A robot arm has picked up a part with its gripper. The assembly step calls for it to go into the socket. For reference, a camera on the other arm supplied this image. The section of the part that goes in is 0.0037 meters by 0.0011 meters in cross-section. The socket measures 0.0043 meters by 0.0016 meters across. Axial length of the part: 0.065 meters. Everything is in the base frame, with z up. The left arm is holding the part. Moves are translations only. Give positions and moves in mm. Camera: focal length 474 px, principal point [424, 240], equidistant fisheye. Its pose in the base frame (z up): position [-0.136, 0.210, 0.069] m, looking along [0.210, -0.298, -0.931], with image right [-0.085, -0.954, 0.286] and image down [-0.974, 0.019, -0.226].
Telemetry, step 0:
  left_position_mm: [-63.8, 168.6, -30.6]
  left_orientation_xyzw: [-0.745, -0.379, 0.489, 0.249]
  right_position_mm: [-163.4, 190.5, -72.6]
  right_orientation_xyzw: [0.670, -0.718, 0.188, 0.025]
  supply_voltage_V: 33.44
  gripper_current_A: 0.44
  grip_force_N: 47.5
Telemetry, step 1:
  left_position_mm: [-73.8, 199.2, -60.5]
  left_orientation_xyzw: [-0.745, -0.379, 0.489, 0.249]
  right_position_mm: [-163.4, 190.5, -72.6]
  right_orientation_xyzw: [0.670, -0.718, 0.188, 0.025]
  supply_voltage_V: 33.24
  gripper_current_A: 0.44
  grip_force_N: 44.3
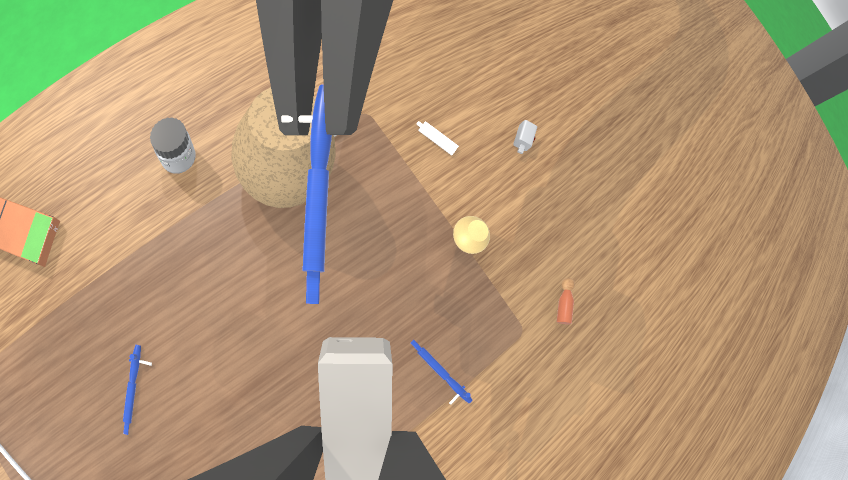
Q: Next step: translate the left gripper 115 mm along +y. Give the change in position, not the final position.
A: [0.0, 115.0, 0.0]

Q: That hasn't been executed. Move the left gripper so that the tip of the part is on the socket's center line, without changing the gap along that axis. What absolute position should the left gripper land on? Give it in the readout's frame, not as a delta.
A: [-75.4, 190.8, -56.7]
